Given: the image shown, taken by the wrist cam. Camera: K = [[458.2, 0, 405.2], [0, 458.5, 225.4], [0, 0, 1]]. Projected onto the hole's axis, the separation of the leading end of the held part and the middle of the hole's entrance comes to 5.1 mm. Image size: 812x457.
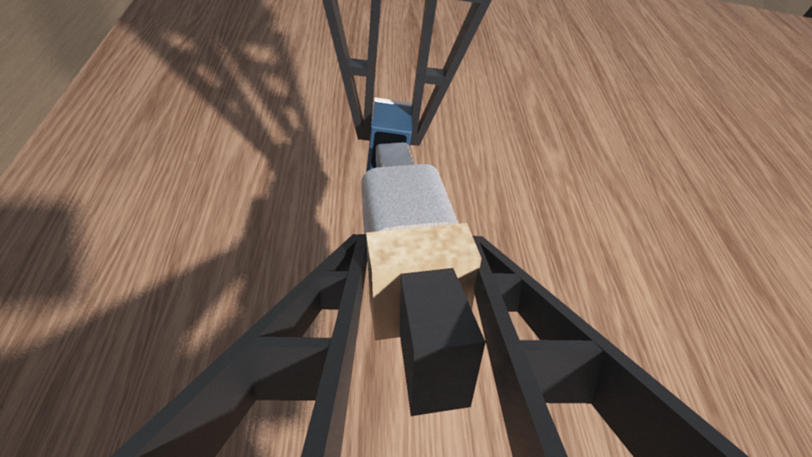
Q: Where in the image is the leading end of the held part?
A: (391, 171)
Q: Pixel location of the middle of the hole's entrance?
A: (386, 162)
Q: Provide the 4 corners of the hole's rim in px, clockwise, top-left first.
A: (374, 130), (407, 135), (397, 191), (367, 187)
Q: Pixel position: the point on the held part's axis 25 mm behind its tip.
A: (402, 216)
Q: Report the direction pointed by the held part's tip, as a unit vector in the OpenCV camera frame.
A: [-0.17, -0.65, 0.74]
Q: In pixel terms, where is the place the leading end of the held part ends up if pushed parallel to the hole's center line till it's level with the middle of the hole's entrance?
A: (391, 163)
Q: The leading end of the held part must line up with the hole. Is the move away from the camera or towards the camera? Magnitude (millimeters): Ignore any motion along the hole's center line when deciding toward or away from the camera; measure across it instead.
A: 0.2 mm towards
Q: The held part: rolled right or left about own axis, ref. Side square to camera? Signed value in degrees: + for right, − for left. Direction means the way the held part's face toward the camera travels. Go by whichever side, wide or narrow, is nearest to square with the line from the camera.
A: 12
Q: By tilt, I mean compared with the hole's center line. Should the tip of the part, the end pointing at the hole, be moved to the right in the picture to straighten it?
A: Yes
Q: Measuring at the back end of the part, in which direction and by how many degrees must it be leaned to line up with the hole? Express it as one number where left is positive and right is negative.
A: +10°
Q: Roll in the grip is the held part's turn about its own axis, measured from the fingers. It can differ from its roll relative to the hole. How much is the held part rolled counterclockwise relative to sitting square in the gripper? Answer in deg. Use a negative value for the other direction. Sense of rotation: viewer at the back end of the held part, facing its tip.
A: 0
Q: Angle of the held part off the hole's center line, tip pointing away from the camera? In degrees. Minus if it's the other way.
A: -1
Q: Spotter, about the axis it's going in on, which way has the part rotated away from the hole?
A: Counterclockwise
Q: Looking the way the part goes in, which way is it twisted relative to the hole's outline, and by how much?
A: Counterclockwise, 8°
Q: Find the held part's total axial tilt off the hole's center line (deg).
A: 10
